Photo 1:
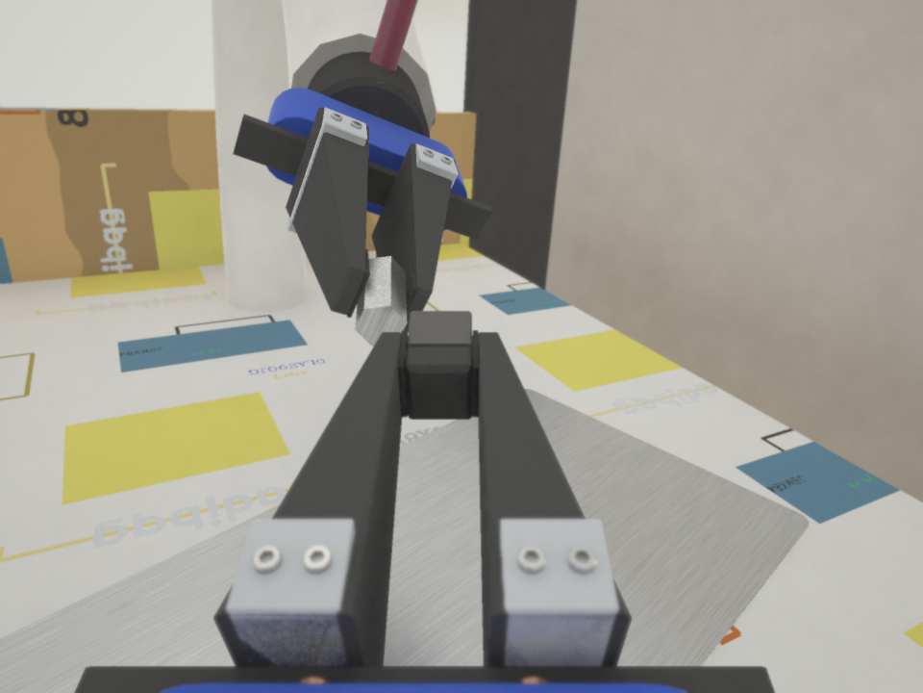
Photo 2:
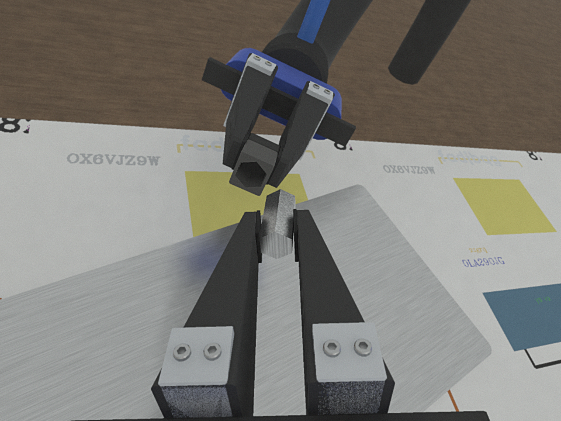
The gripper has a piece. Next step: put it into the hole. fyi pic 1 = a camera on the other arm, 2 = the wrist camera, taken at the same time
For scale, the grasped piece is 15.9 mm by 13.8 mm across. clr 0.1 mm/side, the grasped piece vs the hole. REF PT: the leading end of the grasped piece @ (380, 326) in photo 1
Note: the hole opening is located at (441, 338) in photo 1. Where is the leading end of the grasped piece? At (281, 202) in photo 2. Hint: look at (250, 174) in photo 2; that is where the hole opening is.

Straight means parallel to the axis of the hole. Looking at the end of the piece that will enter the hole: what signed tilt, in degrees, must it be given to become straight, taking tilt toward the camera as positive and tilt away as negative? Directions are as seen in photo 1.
-3°
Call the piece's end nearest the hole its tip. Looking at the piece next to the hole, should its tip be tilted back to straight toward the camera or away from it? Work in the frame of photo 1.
Its tip should be tilted back away from the camera.
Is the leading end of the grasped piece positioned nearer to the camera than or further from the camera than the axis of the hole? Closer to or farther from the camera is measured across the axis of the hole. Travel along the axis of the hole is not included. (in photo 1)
further
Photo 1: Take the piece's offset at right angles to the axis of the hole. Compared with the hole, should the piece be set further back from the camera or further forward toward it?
Further forward
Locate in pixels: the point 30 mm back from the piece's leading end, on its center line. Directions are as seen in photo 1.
(382, 276)
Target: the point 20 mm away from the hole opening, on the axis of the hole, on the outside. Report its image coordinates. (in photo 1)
(443, 299)
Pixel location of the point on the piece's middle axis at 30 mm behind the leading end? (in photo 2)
(275, 244)
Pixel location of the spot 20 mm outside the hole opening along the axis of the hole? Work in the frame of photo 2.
(242, 196)
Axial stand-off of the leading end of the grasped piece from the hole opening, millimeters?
9 mm
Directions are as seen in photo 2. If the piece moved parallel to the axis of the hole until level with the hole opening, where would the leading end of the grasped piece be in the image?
(283, 193)
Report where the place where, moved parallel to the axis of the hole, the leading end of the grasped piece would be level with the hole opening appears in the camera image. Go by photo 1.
(378, 343)
